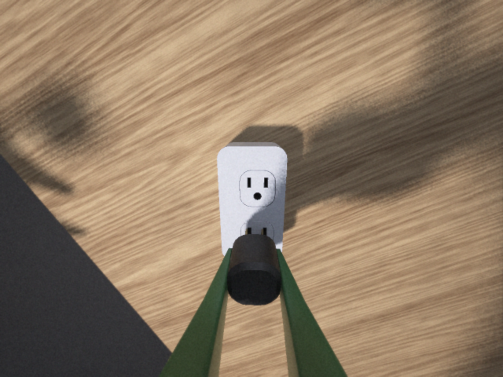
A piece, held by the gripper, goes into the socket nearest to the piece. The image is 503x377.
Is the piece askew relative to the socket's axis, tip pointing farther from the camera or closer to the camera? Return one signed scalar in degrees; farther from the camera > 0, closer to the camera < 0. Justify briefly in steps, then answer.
Tip at (254, 237)
50 mm back along its center line: (254, 284)
If it were straight, that would be at (254, 284)
The difference has a component of 0.0 px farther from the camera
At about 1.35 px/mm, that's 0.0 / 1.35 = 0.0 mm
Its rear end leans asin(0.0 / 50) = 0° that way
Final answer: 0
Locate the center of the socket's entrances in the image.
(257, 237)
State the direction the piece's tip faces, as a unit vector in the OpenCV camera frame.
[0.02, -0.31, 0.95]
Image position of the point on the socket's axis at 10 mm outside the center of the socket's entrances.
(257, 244)
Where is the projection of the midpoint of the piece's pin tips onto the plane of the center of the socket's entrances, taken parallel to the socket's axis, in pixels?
(254, 237)
